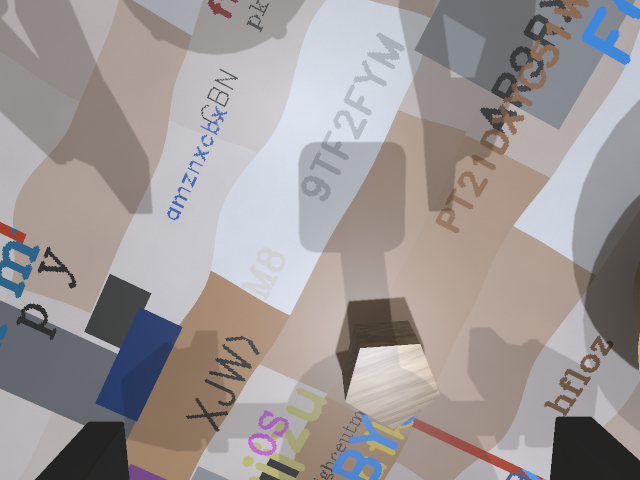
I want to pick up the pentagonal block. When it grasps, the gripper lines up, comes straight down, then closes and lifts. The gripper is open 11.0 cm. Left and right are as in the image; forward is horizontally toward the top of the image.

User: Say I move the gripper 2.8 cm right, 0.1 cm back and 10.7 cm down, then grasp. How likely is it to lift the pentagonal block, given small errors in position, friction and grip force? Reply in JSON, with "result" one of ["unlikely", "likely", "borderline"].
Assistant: {"result": "borderline"}

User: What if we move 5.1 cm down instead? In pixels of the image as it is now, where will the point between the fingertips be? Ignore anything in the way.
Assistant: (334, 368)

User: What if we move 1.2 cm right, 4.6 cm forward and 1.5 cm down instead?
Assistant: (383, 269)

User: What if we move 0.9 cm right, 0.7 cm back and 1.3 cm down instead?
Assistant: (368, 451)
